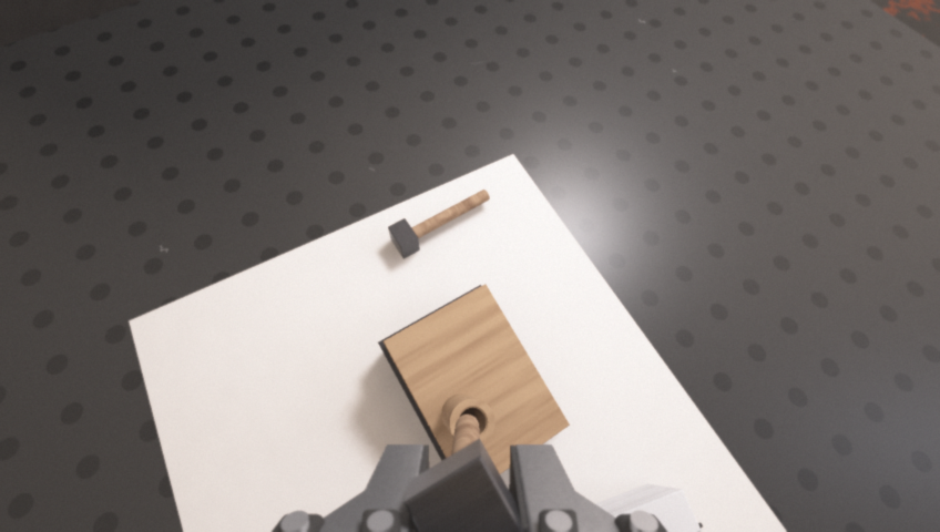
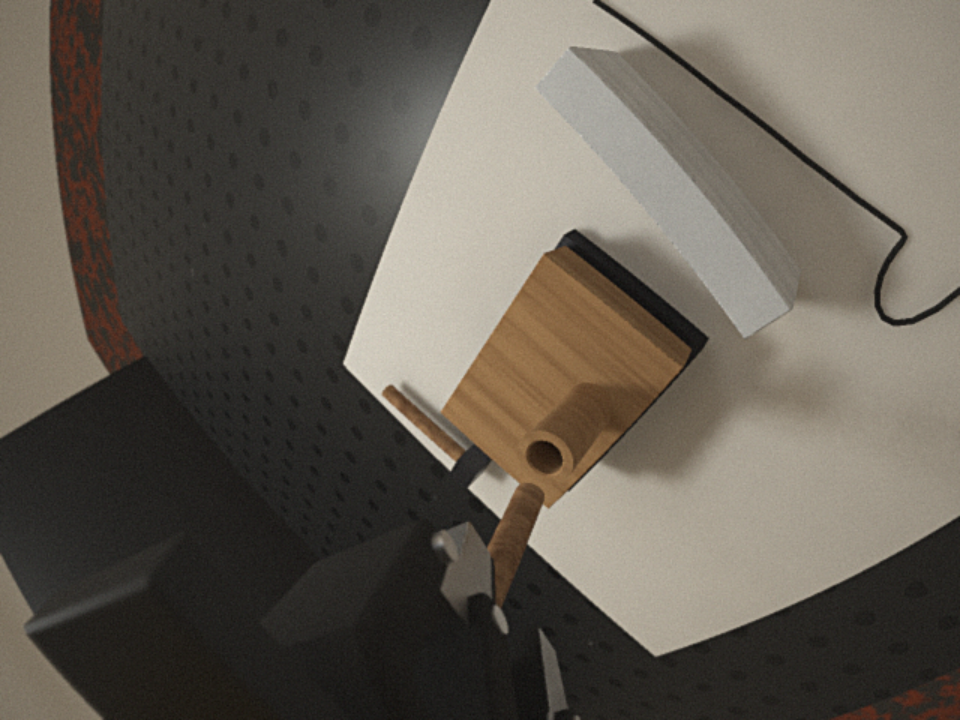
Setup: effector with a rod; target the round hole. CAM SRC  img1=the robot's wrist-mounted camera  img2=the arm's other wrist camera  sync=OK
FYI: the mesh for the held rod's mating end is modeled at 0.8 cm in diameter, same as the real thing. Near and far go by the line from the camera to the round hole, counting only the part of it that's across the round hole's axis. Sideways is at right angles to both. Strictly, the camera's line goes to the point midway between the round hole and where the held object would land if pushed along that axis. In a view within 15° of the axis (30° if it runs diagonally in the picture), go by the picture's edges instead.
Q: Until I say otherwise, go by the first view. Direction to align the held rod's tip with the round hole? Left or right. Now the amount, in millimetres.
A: Right, 3.9 mm
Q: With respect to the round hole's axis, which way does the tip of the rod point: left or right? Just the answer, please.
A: Right
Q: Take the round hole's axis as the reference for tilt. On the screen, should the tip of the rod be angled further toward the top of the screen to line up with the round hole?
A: No
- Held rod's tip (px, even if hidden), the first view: (467, 426)
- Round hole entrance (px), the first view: (472, 422)
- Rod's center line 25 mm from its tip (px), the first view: (466, 449)
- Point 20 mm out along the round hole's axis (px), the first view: (482, 429)
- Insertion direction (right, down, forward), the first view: [-0.15, 0.24, 0.96]
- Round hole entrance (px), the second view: (544, 458)
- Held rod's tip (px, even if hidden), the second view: (530, 494)
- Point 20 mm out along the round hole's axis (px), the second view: (512, 495)
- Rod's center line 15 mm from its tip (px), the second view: (513, 531)
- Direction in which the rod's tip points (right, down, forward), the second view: [0.33, -0.40, 0.86]
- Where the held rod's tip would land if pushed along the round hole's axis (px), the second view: (549, 470)
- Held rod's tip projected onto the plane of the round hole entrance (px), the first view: (462, 422)
